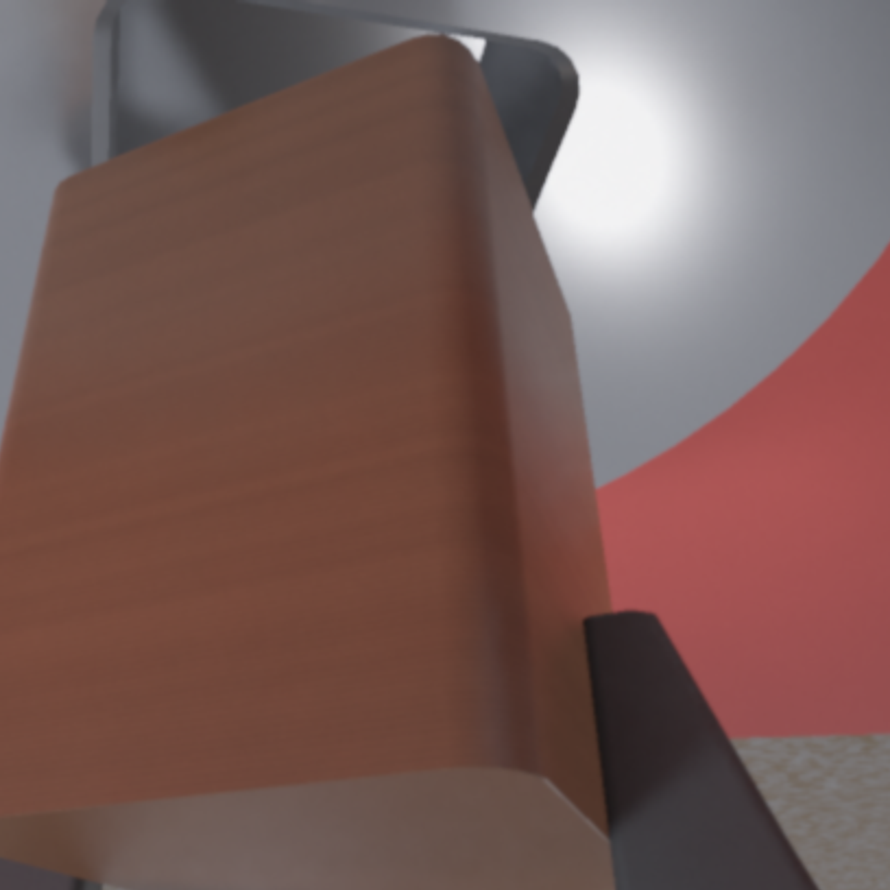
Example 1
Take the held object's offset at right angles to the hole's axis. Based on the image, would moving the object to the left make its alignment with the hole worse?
No
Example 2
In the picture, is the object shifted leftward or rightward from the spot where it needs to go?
It's shifted rightward.
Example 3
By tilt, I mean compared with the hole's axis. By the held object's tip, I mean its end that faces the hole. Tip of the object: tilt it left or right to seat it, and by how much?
Left by 6°
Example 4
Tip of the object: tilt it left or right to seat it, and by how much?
Left by 6°
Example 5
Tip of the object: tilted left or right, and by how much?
Right by 6°
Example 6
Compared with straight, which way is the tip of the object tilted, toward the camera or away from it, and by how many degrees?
Toward the camera, 7°
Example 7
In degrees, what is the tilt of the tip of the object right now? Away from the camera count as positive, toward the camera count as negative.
-7°
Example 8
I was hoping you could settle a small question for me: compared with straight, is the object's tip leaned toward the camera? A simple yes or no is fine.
Yes
